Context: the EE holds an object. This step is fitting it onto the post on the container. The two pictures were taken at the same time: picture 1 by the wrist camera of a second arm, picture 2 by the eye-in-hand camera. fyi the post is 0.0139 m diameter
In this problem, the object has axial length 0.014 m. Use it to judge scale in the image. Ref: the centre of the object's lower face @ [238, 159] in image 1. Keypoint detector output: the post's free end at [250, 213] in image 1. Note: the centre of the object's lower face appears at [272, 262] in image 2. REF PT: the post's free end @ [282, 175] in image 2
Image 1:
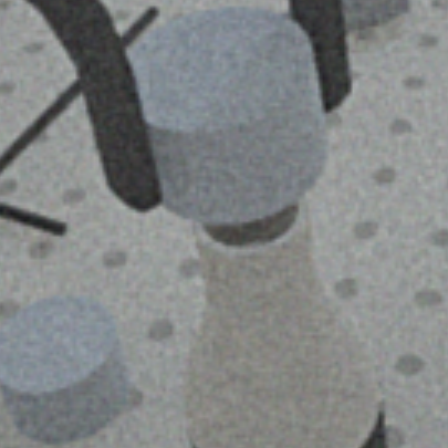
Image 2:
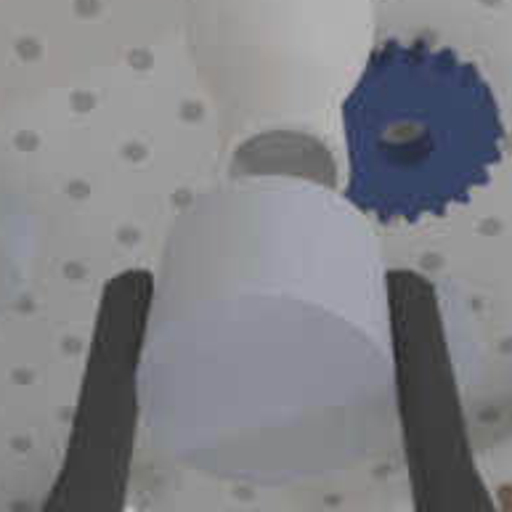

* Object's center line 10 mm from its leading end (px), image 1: [222, 91]
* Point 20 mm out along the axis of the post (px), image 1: [226, 80]
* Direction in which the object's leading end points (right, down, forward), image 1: [0.10, 0.77, 0.63]
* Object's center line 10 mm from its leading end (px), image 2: [267, 355]
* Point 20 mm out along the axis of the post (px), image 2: [285, 338]
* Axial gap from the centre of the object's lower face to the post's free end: 10 mm
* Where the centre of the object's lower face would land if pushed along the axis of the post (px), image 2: [272, 187]
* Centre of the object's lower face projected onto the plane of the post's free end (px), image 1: [250, 224]
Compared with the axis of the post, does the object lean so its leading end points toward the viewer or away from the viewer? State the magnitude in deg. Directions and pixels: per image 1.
1.3° away
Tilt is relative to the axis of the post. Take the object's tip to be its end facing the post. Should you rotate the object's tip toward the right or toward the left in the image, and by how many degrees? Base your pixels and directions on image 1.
Toward the left, 2.4°
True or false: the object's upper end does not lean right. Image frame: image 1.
true
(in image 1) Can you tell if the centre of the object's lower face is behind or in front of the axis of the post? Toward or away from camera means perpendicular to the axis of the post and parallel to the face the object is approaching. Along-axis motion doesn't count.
In front
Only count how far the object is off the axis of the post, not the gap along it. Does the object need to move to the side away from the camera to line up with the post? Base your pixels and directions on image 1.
Yes
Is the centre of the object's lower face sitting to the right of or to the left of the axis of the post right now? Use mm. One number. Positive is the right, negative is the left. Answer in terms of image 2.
-1
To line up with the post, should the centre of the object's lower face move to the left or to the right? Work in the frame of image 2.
Right
